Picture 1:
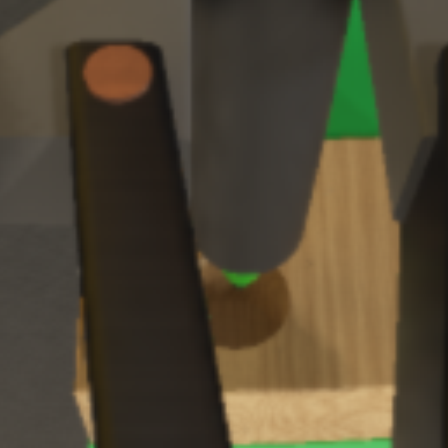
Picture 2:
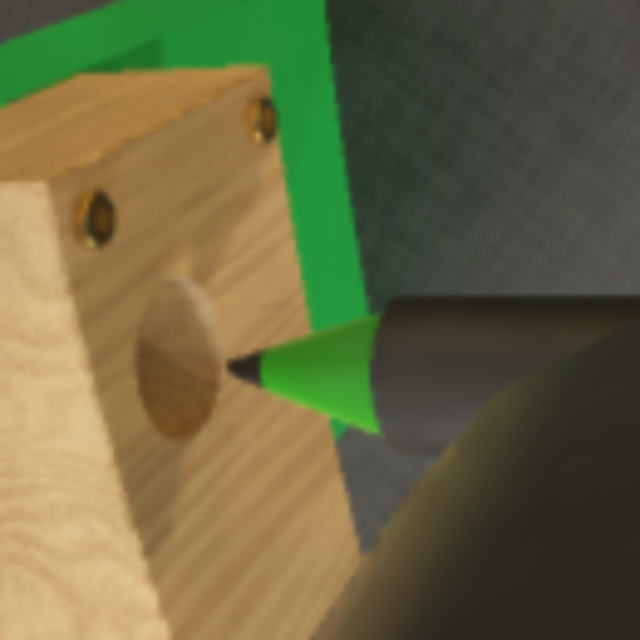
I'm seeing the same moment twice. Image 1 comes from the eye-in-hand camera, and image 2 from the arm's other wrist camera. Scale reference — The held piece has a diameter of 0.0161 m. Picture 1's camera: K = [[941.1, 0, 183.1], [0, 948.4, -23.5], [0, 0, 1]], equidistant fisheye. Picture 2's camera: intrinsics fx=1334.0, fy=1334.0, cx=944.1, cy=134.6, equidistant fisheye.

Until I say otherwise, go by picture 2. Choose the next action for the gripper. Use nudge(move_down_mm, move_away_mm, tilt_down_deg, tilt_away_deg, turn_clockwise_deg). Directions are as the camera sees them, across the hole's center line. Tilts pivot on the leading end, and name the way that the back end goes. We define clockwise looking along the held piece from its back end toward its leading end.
nudge(-0.6, 0.6, 0, 0, 0)
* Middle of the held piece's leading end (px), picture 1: (239, 284)
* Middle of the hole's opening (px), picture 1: (235, 298)
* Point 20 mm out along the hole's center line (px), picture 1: (241, 242)
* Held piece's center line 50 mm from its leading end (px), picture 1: (260, 97)
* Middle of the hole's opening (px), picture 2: (180, 359)
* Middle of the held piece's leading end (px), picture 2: (230, 367)
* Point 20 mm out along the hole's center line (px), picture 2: (338, 366)
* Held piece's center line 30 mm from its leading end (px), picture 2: (486, 376)
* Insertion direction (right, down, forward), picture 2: [-1.00, 0.02, 0.01]
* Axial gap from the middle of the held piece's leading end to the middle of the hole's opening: 7.0 mm
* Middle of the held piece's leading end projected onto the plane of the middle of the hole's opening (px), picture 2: (177, 364)
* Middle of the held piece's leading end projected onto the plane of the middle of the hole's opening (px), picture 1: (237, 302)
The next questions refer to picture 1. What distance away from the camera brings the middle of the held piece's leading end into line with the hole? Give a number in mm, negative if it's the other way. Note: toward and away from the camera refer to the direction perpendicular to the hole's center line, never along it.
+0.7
